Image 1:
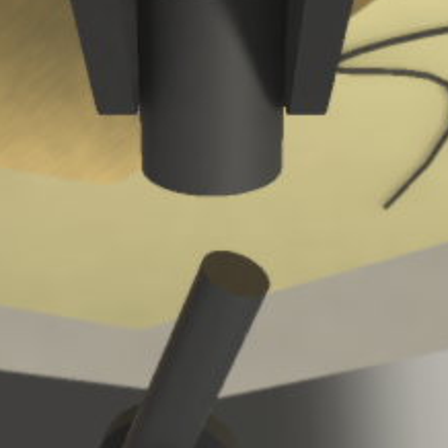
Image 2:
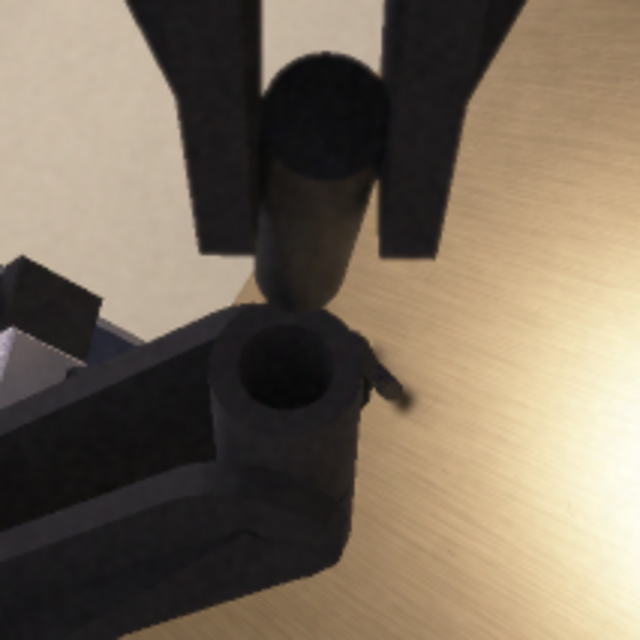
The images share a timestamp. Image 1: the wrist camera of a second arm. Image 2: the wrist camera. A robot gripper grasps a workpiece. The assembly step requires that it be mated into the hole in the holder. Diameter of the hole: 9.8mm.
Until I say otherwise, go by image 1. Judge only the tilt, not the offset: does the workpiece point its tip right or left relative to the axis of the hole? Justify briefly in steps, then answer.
Tip at x=236, y=273
20 mm back along its center line: x=181, y=394
If it were straight, that would be at x=234, y=411
The difference has a component of 53.2 px left
At about 7.97 px/mm, that's 53.2 / 7.97 = 6.7 mm
Its tail end leans asin(6.7 / 20) = 20° that way, so its tip points right
So: right
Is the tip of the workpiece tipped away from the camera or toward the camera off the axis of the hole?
toward
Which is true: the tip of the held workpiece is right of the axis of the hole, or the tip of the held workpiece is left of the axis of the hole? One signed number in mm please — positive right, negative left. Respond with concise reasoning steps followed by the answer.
Tip at x=236, y=273, hole at x=211, y=165
Gap along the axis ≈ 14.2 mm
Pushed straight in, it lands at x=237, y=162
Its miss has a component of 25.4 px right
Scale that way ≈ 9.04 px/mm
Offset = 25.4 / 9.04 = 2.8 mm
So: 2.8
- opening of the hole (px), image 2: x=286, y=366
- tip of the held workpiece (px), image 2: x=299, y=268
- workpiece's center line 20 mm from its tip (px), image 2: x=308, y=217
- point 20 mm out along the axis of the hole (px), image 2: x=285, y=259
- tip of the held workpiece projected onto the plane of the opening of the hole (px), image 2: x=299, y=343
